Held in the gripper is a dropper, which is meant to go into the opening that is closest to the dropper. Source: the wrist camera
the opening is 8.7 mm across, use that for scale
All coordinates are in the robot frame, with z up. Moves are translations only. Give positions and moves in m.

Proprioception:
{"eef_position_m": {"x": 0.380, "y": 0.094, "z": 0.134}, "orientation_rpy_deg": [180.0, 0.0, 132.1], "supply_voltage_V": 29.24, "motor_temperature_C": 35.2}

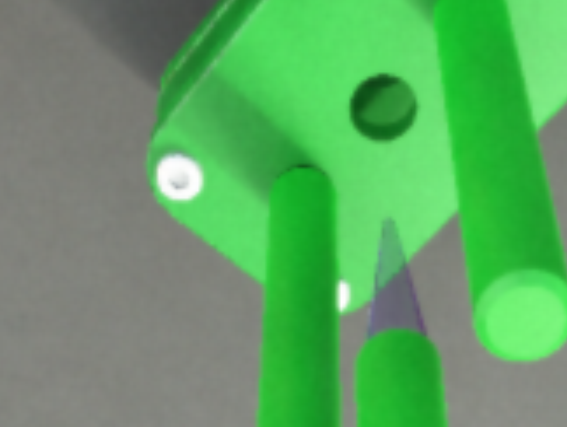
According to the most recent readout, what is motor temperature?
35.2 C
